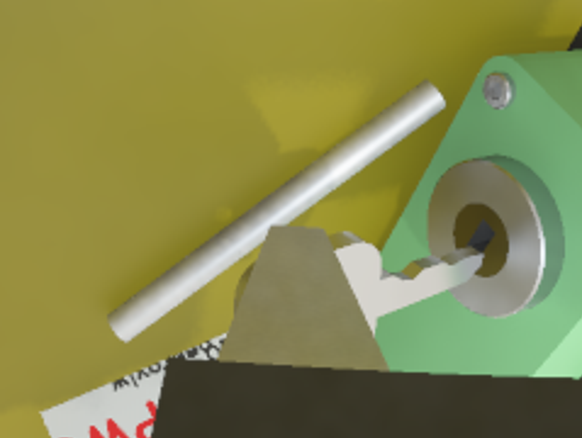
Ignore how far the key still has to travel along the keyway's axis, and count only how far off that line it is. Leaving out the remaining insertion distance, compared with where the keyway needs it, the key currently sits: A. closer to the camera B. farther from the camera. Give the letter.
A
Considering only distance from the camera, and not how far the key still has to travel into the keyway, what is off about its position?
It is too close to the camera
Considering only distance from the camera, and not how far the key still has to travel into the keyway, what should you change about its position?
Move it farther from the camera
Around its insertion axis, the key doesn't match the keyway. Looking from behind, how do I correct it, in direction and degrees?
Clockwise by 23.5°
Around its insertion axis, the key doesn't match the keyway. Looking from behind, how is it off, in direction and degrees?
Counter-clockwise by 23.5°
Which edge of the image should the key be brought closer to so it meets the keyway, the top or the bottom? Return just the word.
top
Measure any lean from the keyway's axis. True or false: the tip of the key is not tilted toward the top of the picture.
False
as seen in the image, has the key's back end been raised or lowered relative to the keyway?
it's been lowered.
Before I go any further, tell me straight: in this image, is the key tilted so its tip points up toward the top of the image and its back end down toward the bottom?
Yes
